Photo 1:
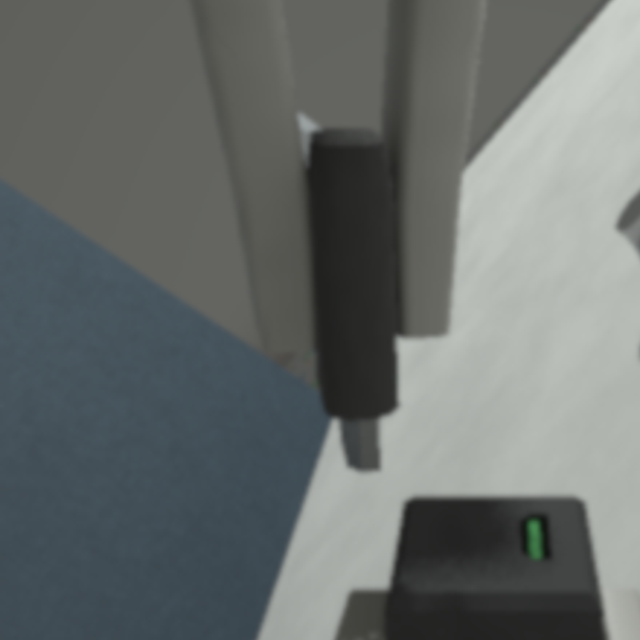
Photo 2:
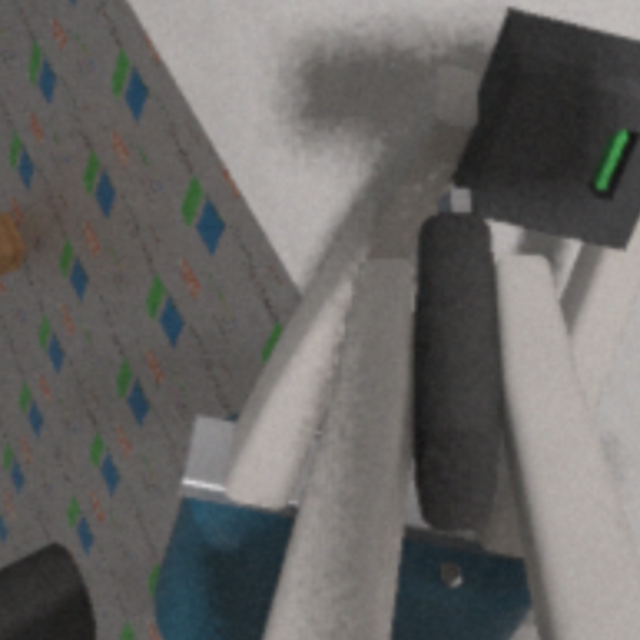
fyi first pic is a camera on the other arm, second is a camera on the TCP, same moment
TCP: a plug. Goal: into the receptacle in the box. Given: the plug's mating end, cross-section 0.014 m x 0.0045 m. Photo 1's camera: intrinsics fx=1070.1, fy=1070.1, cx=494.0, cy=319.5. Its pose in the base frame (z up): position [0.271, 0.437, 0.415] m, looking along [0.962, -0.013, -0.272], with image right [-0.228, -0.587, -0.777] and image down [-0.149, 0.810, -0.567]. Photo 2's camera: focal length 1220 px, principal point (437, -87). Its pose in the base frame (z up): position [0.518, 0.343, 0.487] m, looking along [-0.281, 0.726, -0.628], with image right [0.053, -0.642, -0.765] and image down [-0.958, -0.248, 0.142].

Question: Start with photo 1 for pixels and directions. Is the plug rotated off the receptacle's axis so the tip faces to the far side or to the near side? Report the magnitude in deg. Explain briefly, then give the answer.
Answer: If it were straight, the plug would be seen about 65° from end-on
It's seen about 65° from end-on
Its tail end leans 65 - 65 = 0°
Answer: 0°
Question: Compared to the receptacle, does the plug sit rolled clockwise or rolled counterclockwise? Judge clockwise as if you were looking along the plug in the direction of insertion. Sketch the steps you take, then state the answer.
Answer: Across its tip, its midline runs from (343, 454) to (374, 451)
Matched to the receptacle, that would run from (343, 452) to (374, 452)
So it's rolled about 13° counterclockwise
Answer: Counterclockwise
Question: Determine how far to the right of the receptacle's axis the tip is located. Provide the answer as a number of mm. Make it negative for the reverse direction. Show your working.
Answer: Tip at (359, 452), receptacle at (535, 535)
Gap along the axis ≈ 16.8 mm
Pushed straight in, it lands at (363, 555)
Its miss has a component of 172.0 px left
Scale that way ≈ 6.59 px/mm
Offset = 172.0 / 6.59 = 26.1 mm
Answer: -26.1
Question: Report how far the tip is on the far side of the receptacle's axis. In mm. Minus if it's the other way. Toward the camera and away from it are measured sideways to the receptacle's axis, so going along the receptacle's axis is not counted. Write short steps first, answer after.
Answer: Photo 1: tip at (359, 452), receptacle at (535, 535)
Photo 2: tip at (451, 224), receptacle at (612, 164)
Let g be the gap along the axis, d the offset away from photo 1's camera, and s the offset to the right in photo 1
s ≈ -26.1 mm
In photo 1 it looks 11.2 mm out along the axis: 0.87 g + 0.48 d + 0.04 s = 11.2
In photo 2 it looks 4.0 mm out along the axis: 0.61 g - 0.7 d + 0.37 s = 4.0
Solving: g = 16.8 mm, d = -4.9 mm
Answer: -4.9
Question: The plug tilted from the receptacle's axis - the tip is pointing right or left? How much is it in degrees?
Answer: 0°
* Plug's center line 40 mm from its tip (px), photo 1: (347, 177)
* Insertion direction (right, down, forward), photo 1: [0.00, 0.95, 0.30]
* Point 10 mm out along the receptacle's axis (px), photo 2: (621, 203)
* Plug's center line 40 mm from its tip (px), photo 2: (457, 442)
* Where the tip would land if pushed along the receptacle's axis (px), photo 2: (449, 157)
